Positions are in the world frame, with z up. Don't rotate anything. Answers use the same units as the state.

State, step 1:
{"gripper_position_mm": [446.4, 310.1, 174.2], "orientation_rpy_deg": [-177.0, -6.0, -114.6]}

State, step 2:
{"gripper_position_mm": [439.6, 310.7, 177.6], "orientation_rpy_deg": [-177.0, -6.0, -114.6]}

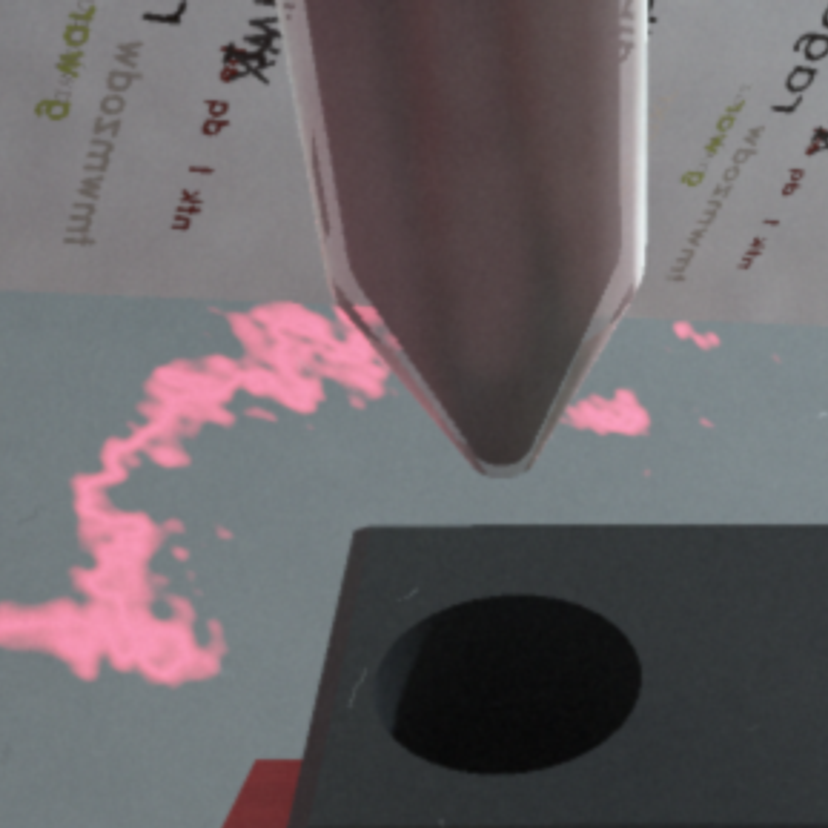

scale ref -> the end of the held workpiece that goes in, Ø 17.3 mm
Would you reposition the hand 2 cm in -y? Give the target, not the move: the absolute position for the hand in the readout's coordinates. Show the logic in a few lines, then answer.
Now at [439.6, 310.7, 177.6]
Move by [0.0, -20.0, 0.0]
x: 439.6 + 0.0 = 439.6
y: 310.7 - 20.0 = 290.7
z: 177.6 + 0.0 = 177.6
Answer: [439.6, 290.7, 177.6]
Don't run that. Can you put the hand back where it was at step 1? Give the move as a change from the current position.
[6.8, -0.6, -3.4]
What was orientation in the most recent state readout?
[-177.0, -6.0, -114.6]
